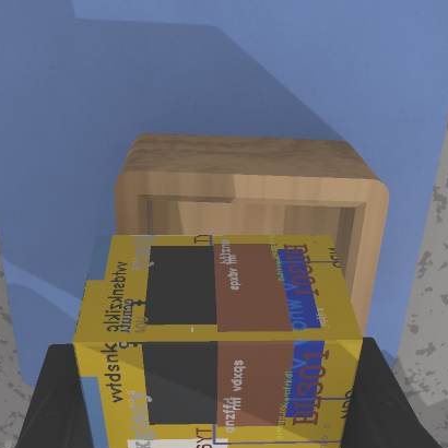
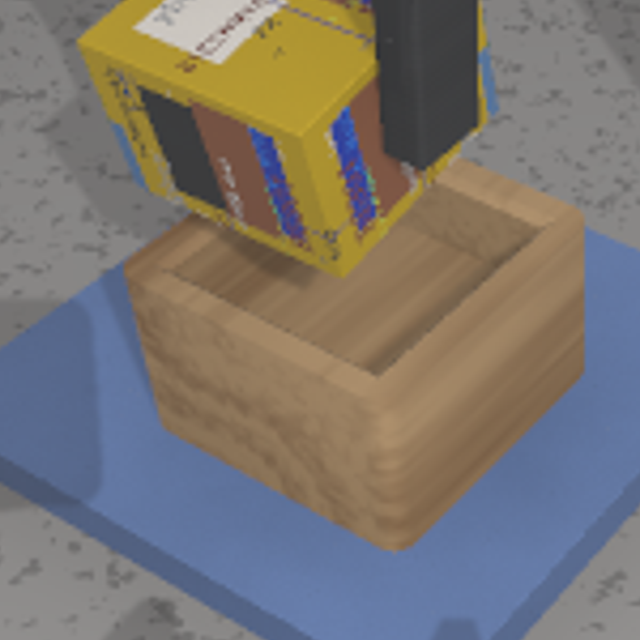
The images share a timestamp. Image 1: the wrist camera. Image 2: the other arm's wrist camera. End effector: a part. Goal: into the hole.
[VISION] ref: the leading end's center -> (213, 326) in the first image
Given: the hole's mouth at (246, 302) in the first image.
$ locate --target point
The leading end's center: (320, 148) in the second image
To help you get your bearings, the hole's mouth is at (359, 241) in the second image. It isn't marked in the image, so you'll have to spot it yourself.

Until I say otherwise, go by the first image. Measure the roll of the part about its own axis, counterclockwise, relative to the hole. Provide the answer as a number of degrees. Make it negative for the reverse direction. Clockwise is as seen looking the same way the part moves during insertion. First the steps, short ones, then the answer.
Across its leading end, its midline runs from (109, 327) to (316, 326)
Matched to the hole, that would run from (109, 325) to (316, 328)
So it's rolled about 2° counterclockwise
=> 2
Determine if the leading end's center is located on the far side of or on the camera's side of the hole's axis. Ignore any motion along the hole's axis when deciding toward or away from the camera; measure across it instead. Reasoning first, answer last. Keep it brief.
The first image: leading end at (213, 326), hole at (246, 302)
The second image: leading end at (320, 148), hole at (359, 241)
Let g be the gap along the axis, d the offset away from the first image's camera, and s the offset to the right in the first image
s ≈ -8.8 mm
In the first image it looks 4.6 mm out along the axis: 0.44 g + 0.9 d + 0.05 s = 4.6
In the second image it looks 18.6 mm out along the axis: 0.78 g - 0.5 d - 0.39 s = 18.6
Solving: g = 17.5 mm, d = -3.0 mm
=> camera's side
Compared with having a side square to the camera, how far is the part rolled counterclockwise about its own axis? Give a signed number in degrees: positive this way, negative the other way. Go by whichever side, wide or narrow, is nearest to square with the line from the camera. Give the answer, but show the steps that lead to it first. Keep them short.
Across its leading end, its midline runs from (109, 327) to (316, 326)
Square to the camera, that would run from (109, 330) to (316, 323)
So it's rolled about 2° clockwise
=> -2
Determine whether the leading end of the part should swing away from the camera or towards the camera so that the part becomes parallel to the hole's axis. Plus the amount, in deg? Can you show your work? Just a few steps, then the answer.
If it were straight, the part would be seen about 28° from end-on
It's seen about 38° from end-on
Its back end leans 38 - 28 = 10° away from the camera, so its leading end points towards the camera
=> 10° away
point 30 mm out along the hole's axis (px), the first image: (254, 360)
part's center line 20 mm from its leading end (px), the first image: (215, 383)
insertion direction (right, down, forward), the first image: [-0.04, -0.55, 0.83]
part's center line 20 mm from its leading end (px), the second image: (297, 71)
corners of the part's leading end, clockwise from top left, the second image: (137, 186), (300, 32), (499, 111), (343, 281)
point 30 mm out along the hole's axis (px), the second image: (343, 116)
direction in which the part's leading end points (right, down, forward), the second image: [0.04, 0.62, 0.78]
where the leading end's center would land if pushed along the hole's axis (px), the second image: (330, 220)
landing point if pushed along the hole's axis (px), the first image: (212, 295)
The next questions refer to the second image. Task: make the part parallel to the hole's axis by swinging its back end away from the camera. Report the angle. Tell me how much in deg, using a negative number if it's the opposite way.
7
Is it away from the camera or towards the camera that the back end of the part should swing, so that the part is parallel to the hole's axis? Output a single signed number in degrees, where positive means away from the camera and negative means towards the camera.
7
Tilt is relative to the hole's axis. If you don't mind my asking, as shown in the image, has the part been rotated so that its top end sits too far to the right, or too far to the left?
Its top end sits 6° too far to the left.
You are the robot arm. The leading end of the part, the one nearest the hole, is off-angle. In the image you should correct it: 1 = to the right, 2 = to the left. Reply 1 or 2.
2
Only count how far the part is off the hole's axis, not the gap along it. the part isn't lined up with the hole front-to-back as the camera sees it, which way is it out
back, away from the camera
